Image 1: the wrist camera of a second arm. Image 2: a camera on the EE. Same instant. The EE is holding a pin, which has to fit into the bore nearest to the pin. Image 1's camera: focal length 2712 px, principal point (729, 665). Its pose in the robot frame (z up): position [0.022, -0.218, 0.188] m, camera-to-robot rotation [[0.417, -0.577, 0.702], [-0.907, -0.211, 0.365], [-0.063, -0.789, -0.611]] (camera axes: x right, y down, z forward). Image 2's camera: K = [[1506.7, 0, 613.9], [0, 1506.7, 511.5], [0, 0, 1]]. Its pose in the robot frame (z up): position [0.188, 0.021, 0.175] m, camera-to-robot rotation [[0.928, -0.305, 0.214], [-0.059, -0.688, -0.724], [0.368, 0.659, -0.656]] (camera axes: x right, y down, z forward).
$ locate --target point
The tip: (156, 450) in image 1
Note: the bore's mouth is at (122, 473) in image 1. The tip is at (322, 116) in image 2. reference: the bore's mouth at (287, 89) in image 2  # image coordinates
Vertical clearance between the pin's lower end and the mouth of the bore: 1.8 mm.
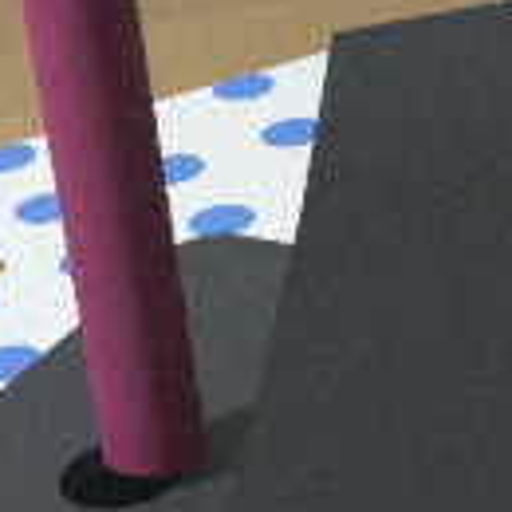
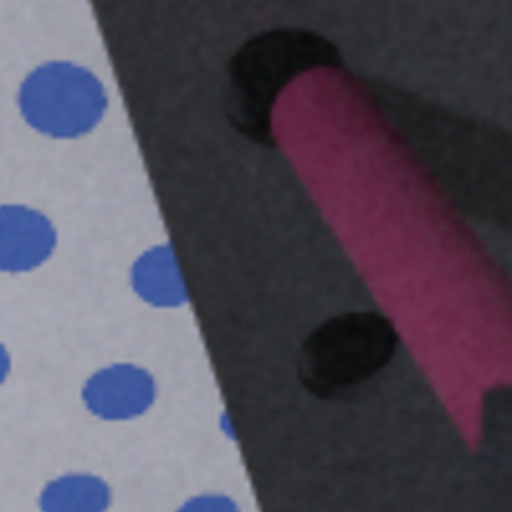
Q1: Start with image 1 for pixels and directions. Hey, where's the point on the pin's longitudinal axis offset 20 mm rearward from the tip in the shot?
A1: (125, 271)

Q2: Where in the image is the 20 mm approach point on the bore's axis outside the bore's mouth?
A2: (81, 303)

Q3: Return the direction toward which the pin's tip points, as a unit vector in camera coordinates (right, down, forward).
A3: [0.03, 0.83, 0.55]

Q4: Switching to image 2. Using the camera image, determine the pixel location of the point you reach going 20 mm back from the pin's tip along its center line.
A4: (392, 217)

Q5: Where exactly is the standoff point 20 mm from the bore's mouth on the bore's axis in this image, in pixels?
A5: (337, 194)

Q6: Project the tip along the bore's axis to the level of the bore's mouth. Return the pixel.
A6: (318, 108)

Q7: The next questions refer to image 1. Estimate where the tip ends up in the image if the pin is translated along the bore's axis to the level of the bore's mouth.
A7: (159, 465)

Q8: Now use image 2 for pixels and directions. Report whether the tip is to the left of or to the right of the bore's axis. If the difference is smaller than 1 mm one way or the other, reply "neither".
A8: right

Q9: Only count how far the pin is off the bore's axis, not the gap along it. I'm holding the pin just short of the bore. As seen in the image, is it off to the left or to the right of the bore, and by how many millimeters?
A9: To the right, 2.0 mm

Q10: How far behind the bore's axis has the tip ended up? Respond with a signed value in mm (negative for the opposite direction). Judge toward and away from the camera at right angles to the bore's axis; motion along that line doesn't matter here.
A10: 3.3

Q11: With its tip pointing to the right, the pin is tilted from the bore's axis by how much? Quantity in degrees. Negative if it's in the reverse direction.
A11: -5

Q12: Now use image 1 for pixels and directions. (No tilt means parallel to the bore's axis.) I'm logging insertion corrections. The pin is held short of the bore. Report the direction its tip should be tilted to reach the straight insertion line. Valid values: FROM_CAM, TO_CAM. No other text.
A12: FROM_CAM

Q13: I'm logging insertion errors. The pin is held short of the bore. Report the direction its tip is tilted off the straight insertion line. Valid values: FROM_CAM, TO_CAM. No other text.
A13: TO_CAM
